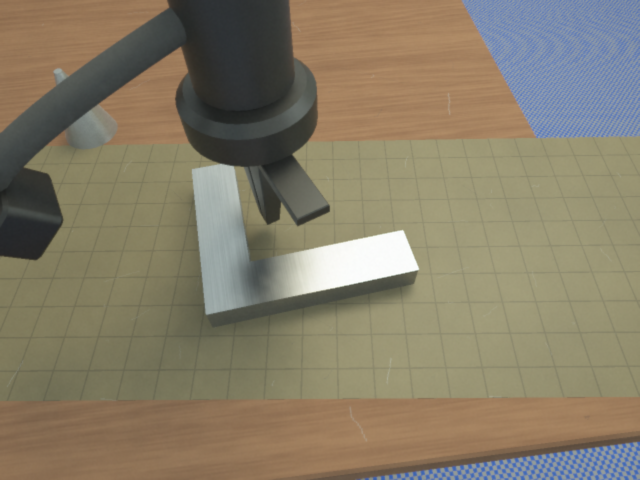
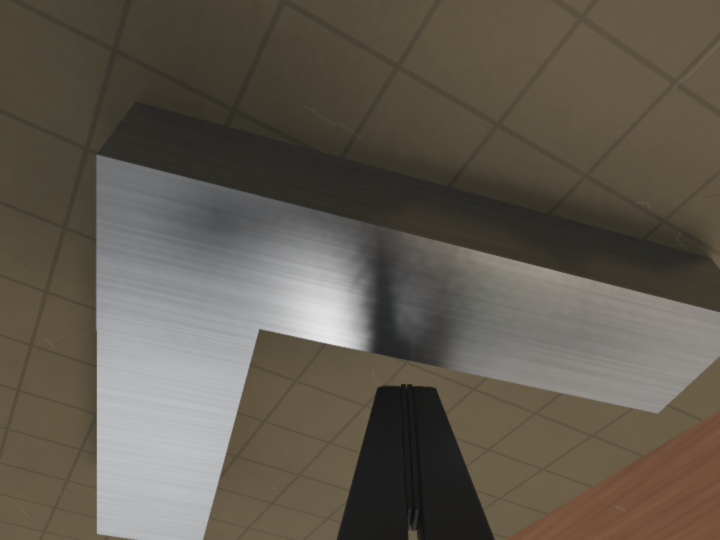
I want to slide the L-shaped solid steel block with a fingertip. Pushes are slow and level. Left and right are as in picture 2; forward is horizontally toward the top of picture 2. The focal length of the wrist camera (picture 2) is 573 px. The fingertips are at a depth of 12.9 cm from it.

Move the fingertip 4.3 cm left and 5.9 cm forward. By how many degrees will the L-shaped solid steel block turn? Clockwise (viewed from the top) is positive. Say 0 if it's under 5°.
-24

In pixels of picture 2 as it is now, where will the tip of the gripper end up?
(155, 164)

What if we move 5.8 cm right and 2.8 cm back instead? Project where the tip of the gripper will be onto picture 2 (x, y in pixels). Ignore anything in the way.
(624, 465)
